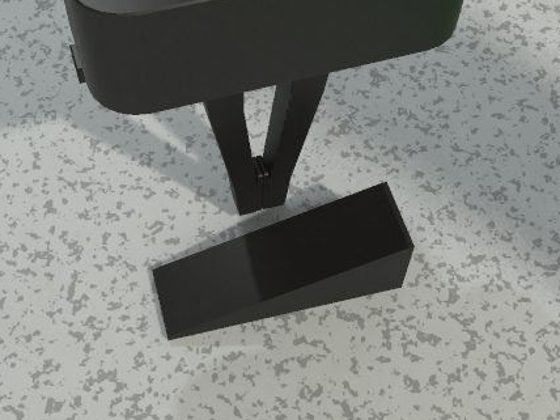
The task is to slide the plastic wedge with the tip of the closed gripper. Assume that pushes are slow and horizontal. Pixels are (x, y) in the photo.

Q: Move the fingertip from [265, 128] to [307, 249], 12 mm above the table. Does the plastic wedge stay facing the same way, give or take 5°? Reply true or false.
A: true
